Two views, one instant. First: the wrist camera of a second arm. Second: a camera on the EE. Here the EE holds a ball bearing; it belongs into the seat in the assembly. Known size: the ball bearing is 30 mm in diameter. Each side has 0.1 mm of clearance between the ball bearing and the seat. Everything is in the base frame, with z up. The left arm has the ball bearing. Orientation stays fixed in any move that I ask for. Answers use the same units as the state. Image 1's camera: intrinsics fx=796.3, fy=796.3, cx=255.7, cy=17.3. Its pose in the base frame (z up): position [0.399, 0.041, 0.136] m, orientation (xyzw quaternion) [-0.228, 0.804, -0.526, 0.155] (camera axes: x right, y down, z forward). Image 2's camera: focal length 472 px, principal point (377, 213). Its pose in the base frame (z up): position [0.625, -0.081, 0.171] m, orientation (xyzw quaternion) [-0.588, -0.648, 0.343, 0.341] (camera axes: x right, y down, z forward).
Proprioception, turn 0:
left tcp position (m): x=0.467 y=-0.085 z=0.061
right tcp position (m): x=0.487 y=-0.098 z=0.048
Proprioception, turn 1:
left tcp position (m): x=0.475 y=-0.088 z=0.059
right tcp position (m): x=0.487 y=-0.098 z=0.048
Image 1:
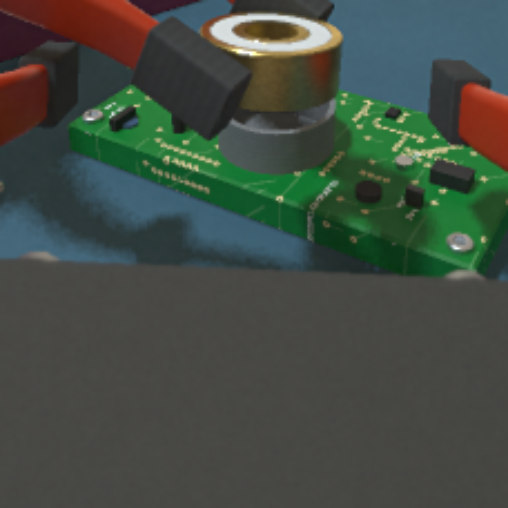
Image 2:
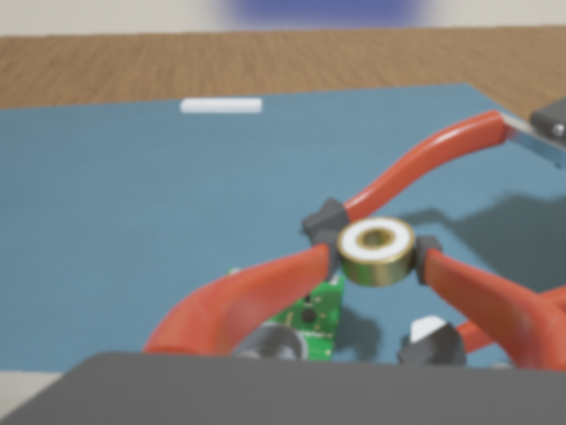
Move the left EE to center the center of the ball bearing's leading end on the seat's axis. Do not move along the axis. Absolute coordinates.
x=0.498 y=-0.130 z=0.059
